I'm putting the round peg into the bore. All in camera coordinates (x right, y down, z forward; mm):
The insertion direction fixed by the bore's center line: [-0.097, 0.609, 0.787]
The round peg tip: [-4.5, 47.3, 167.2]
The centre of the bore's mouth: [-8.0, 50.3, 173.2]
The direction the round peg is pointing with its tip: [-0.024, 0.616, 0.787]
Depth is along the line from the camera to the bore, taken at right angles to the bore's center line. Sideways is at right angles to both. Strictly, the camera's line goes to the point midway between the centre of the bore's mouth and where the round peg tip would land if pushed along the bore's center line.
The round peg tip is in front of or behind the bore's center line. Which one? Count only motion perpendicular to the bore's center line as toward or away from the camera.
In front

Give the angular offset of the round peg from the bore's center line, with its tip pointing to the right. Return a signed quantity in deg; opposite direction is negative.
4

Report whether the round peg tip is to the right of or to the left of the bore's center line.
Right
